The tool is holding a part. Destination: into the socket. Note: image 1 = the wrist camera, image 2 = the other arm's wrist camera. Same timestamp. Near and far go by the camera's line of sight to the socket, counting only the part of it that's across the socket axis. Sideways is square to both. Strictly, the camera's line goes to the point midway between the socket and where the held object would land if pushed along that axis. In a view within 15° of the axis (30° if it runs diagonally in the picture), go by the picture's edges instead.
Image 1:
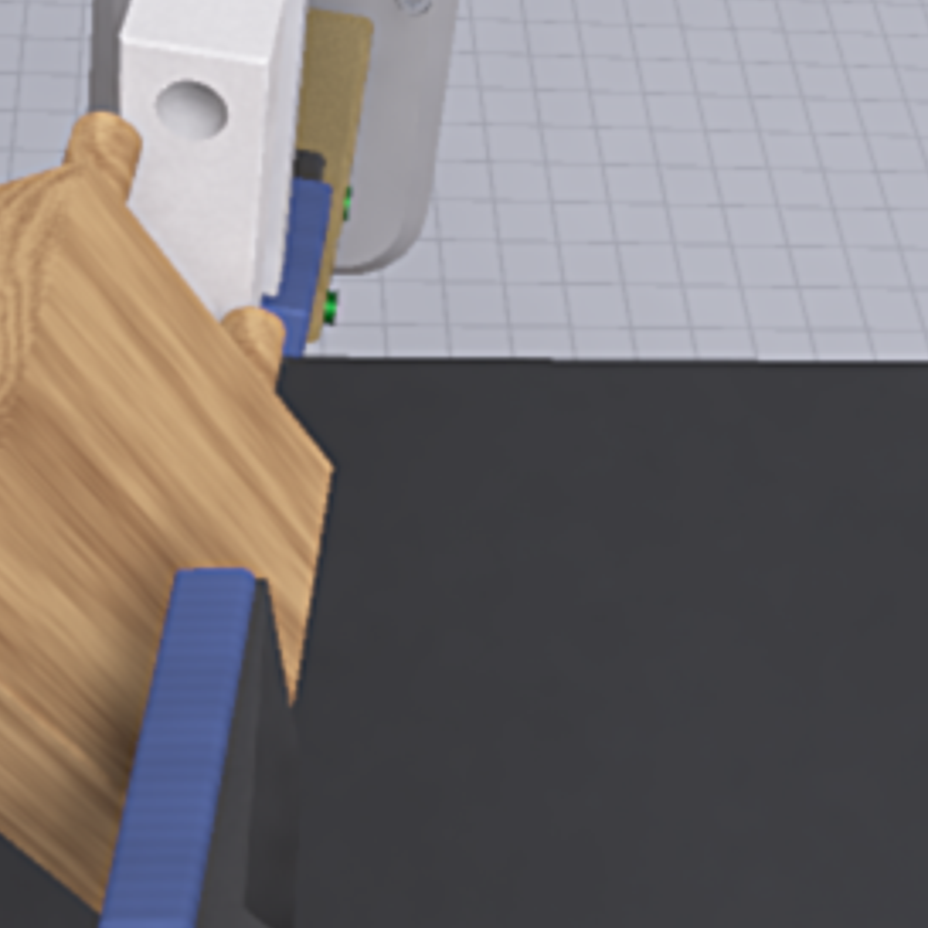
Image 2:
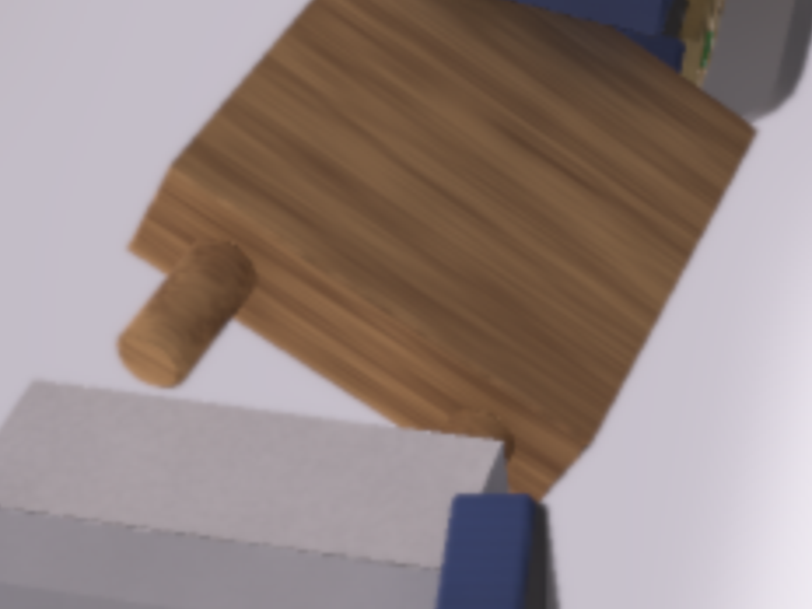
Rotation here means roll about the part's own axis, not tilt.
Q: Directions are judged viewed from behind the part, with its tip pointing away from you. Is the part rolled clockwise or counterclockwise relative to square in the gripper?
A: Counterclockwise
